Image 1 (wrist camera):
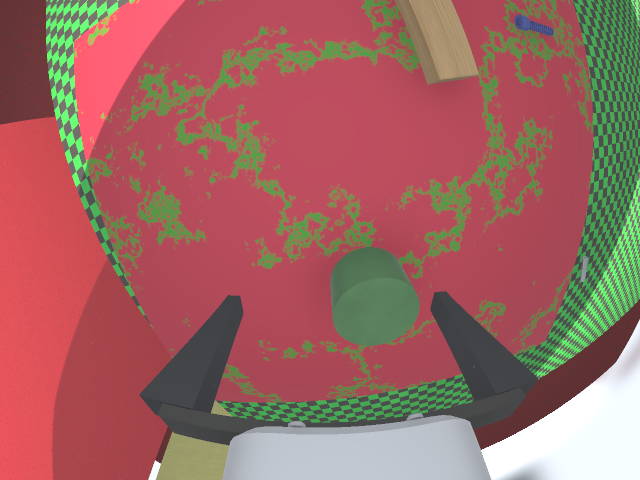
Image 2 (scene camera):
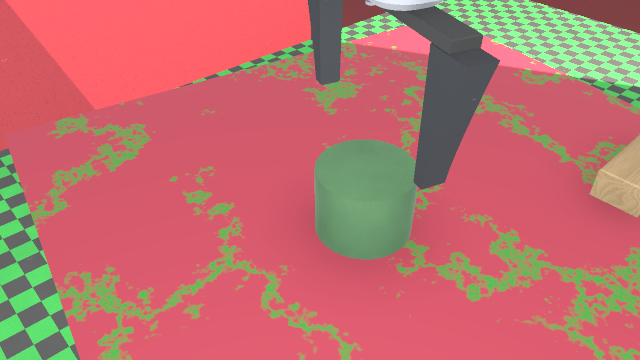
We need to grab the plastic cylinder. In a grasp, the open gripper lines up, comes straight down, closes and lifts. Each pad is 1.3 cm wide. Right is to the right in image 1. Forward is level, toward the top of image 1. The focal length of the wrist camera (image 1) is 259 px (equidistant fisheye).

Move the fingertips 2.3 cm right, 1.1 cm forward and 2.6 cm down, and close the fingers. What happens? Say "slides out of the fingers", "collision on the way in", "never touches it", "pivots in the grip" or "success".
slides out of the fingers

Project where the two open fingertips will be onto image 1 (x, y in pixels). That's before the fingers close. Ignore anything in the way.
(287, 264) and (452, 261)

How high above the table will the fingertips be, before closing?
2.2 cm

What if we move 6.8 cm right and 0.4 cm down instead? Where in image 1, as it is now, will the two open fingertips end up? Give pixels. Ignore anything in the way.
(364, 300) and (514, 288)

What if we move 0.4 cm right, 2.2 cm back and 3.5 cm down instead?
(264, 299) and (413, 296)
